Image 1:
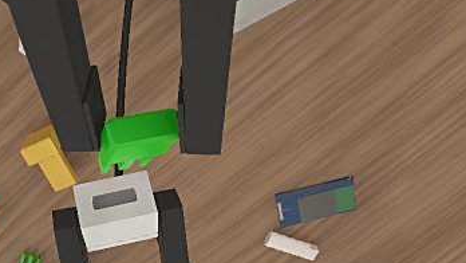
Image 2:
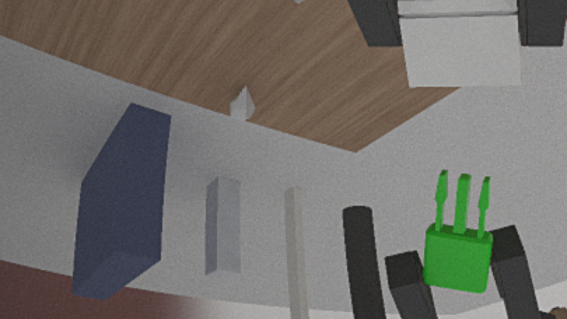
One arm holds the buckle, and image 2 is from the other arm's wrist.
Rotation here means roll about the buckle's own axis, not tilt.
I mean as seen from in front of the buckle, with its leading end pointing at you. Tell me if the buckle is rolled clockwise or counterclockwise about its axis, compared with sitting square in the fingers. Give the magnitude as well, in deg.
Clockwise, 17 deg

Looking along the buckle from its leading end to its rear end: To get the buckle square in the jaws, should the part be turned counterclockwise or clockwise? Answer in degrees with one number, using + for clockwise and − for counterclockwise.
-17

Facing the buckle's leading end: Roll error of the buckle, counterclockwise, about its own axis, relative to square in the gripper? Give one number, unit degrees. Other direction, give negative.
-17

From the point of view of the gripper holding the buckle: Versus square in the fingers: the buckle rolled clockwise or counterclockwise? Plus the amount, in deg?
Counterclockwise, 17 deg
